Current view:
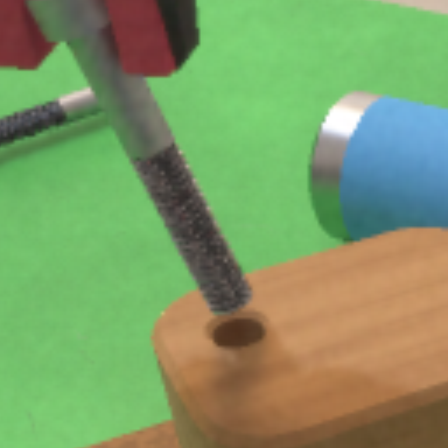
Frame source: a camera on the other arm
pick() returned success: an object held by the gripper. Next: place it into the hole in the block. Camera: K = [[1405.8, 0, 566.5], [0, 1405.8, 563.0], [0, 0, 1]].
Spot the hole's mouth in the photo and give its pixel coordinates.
(237, 328)

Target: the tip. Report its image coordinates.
(232, 302)

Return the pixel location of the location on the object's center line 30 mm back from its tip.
(116, 80)

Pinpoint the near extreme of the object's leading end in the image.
(234, 313)

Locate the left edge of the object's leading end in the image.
(210, 311)

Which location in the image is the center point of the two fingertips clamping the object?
(92, 59)

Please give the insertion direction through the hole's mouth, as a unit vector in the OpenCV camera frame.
[0.01, 0.70, 0.71]

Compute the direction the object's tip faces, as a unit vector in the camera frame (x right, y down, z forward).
[0.27, 0.70, 0.67]

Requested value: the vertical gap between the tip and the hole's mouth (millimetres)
4 mm

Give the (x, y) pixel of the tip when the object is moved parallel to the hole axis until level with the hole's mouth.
(237, 328)

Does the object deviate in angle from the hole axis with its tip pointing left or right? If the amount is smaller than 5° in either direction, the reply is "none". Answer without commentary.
Right

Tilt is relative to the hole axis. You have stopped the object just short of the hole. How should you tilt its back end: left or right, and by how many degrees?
Right, 14°

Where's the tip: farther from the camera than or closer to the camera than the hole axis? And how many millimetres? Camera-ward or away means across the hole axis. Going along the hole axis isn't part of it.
0 mm

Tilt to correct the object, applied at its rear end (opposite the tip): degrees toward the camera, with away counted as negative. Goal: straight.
6°

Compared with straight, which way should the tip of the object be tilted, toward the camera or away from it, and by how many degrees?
Away from the camera, 6°

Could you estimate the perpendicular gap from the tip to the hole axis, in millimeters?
0 mm
